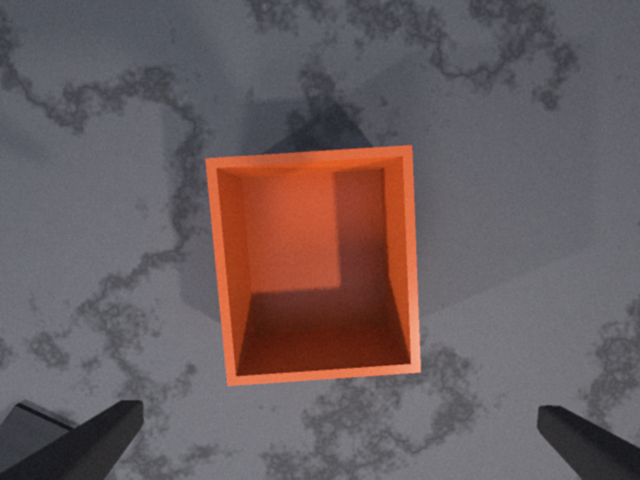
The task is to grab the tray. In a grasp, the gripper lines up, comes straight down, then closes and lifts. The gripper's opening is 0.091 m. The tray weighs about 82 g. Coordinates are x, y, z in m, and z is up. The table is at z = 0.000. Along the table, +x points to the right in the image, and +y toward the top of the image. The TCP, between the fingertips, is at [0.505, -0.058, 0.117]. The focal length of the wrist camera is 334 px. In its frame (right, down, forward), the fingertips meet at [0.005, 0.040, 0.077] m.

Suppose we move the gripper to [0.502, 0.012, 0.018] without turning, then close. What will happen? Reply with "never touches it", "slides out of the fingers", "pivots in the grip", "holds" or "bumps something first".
bumps something first
